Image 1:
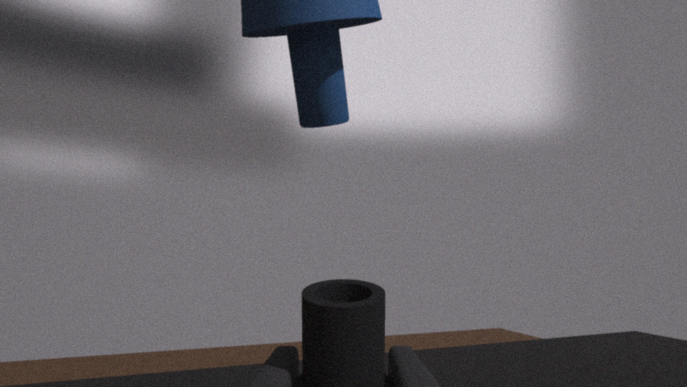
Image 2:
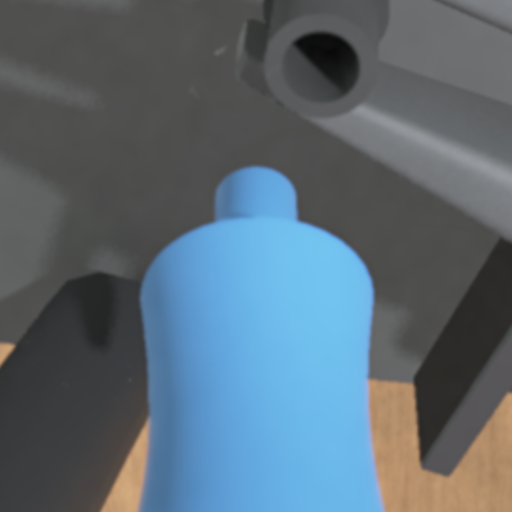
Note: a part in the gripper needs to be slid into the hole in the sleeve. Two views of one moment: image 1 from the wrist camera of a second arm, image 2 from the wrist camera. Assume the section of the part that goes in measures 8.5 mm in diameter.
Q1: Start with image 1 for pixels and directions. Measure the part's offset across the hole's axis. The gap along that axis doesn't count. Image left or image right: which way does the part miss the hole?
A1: Image left
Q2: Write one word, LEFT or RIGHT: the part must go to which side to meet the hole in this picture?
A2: RIGHT
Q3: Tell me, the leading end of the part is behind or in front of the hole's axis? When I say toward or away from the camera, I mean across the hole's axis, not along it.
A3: behind
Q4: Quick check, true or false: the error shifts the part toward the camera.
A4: False
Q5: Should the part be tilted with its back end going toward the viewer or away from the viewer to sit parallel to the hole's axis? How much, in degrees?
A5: 8° away
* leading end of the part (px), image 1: [324, 123]
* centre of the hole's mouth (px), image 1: [343, 292]
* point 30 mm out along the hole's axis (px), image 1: [343, 111]
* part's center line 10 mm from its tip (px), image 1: [317, 63]
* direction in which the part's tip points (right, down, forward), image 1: [0.12, 0.96, 0.27]
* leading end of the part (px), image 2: [255, 196]
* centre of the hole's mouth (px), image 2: [320, 67]
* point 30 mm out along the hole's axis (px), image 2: [308, 198]
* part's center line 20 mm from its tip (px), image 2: [257, 336]
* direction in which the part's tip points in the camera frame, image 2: [-0.04, -0.74, 0.67]
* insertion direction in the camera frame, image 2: [0.05, -0.62, 0.78]
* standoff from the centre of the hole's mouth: 28.1 mm
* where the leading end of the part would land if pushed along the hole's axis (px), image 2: [274, 74]
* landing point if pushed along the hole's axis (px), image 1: [325, 282]
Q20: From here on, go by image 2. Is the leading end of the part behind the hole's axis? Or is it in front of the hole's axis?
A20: behind
